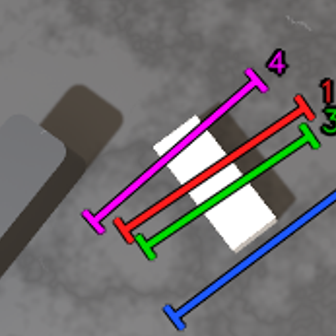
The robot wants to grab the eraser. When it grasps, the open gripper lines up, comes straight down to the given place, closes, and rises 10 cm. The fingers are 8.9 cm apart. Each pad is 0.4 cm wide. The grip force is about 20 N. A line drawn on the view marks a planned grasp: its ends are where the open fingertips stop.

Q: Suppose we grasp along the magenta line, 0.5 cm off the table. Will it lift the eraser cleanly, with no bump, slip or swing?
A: Yes.
